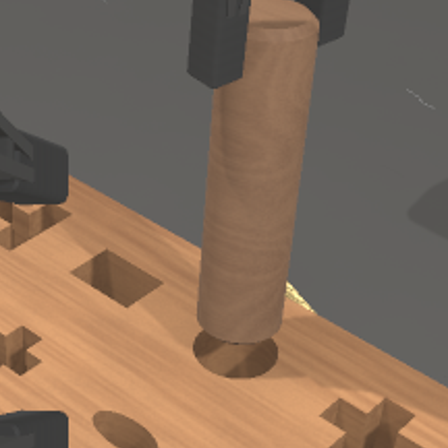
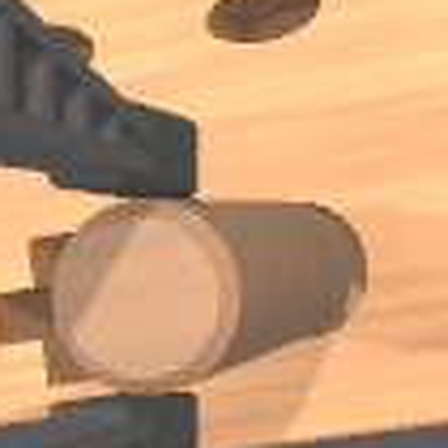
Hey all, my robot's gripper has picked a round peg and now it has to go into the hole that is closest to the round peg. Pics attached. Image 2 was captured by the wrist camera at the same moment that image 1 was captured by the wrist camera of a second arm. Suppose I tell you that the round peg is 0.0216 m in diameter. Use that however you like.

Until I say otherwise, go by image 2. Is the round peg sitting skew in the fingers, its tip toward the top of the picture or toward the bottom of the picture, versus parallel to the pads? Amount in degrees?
3 degrees up
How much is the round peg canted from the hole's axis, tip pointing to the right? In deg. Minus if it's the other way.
-4
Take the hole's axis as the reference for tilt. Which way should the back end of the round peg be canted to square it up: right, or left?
It should be canted left.
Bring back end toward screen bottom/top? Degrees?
Toward screen top, 2°
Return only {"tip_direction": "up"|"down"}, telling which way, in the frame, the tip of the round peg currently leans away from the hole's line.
{"tip_direction": "up"}
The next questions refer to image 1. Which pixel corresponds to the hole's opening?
(235, 349)
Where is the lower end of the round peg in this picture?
(238, 323)
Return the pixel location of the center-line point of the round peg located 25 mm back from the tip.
(246, 241)
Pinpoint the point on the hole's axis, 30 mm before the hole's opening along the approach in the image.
(247, 258)
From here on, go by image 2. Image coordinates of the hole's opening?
(300, 270)
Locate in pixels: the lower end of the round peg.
(287, 270)
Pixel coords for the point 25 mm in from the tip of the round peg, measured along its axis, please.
(253, 276)
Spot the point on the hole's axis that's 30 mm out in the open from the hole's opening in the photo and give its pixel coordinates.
(250, 270)
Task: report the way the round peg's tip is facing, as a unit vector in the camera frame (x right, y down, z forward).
[0.22, -0.06, 0.97]
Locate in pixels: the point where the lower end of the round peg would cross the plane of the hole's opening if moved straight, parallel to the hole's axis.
(301, 270)
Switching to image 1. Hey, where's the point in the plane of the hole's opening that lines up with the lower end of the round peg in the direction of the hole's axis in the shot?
(235, 349)
